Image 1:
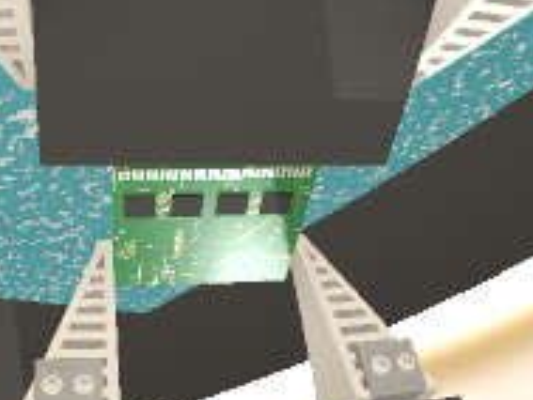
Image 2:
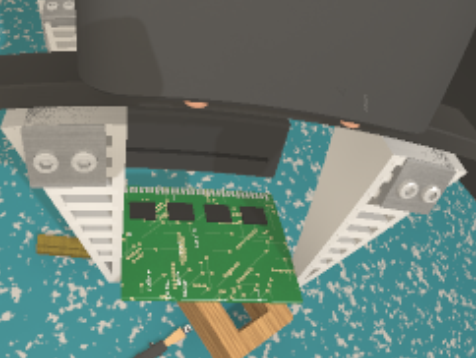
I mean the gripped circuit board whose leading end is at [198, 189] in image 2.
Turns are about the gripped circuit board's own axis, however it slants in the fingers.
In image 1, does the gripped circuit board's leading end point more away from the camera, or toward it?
toward
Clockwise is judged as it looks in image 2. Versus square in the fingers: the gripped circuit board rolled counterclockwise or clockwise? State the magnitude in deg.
0°
